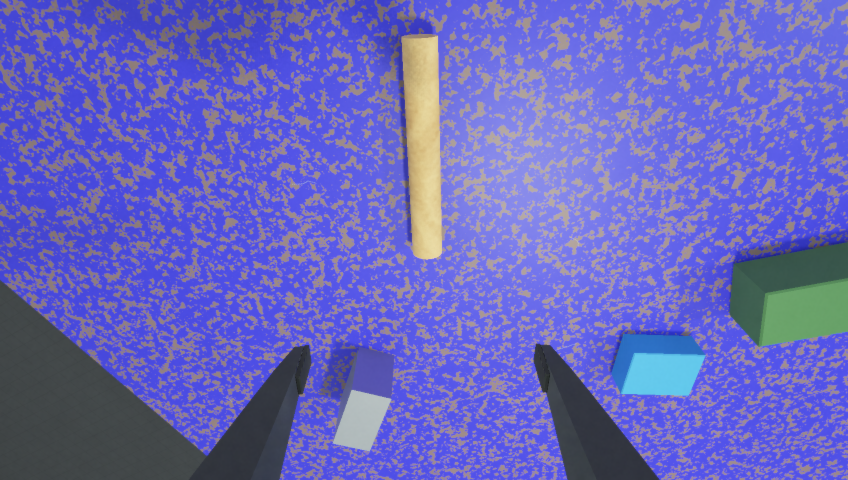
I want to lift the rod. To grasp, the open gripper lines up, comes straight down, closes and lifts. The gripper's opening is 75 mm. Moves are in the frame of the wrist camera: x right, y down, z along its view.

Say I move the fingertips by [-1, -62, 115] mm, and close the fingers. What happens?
The fingers miss it, and close on air.

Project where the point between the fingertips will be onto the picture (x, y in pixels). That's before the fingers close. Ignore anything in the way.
[421, 197]

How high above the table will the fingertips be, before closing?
24 mm

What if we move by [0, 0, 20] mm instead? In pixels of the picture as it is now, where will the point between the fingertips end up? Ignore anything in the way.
[422, 340]

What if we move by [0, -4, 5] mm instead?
[422, 337]

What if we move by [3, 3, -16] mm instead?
[433, 376]

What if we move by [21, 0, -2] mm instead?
[485, 353]
